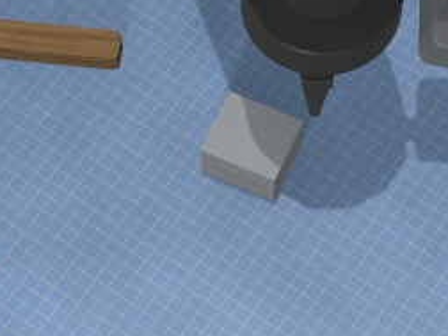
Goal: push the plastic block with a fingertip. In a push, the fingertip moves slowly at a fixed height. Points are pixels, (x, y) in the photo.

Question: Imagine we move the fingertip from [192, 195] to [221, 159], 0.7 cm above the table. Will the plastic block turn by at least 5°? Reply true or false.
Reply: true
